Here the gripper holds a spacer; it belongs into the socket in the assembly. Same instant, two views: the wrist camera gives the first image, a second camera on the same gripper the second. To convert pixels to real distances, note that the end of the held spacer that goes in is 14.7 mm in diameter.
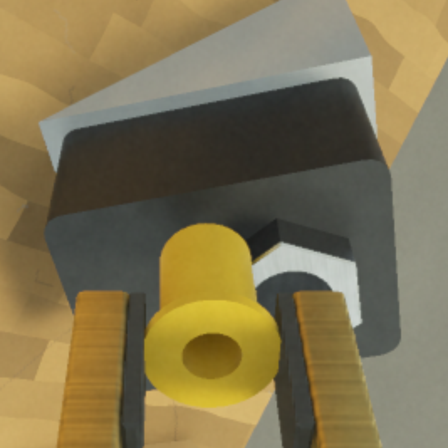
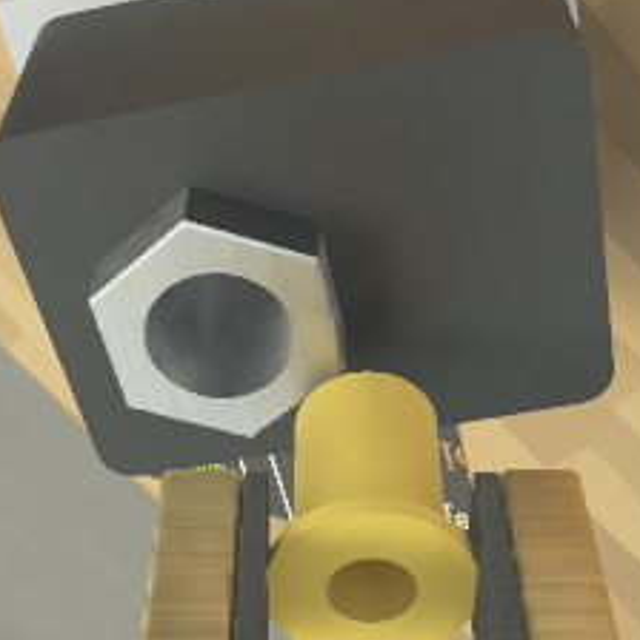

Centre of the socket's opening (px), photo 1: (291, 306)
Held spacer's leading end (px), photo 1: (205, 262)
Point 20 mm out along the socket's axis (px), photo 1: (305, 388)
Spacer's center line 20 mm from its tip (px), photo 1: (210, 340)
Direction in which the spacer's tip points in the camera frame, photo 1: [-0.01, -0.60, 0.80]
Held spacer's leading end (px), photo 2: (366, 427)
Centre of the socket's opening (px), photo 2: (219, 338)
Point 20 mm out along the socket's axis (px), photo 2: (206, 464)
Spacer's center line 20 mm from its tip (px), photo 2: (370, 564)
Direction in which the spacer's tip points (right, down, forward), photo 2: [0.01, -0.67, 0.74]
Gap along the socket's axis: 1 mm
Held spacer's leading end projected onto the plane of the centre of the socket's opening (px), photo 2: (365, 419)
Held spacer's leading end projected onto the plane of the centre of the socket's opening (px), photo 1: (205, 257)
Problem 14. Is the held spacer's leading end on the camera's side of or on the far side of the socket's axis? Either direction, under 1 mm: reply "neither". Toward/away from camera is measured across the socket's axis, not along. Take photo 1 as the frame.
Camera's side
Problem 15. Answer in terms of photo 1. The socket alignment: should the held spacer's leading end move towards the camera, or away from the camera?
Away
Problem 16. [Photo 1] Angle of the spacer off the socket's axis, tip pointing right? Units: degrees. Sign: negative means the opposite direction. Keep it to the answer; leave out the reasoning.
-0.6
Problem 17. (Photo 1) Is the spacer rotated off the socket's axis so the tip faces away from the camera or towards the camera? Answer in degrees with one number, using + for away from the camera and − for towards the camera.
1.9
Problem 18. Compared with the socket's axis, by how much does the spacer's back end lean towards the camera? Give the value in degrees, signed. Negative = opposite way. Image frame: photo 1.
1.9
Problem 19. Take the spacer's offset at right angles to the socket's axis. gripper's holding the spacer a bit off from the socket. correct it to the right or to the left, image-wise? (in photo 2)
to the left
